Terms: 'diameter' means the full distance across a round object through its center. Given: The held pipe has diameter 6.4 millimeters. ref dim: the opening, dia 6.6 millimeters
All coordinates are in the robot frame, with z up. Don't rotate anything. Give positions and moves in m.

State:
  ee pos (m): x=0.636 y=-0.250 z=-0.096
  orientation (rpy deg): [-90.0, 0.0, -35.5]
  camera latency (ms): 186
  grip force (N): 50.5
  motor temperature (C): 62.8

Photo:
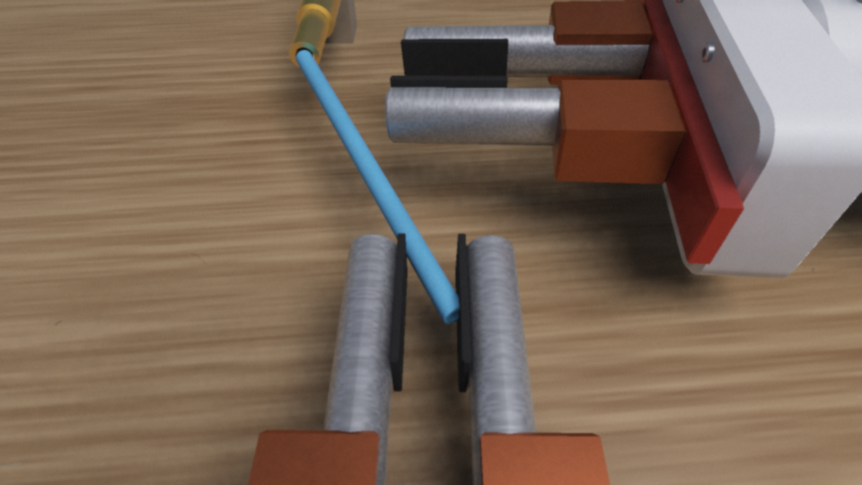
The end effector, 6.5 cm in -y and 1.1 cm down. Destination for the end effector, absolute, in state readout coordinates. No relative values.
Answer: x=0.636 y=-0.315 z=-0.107
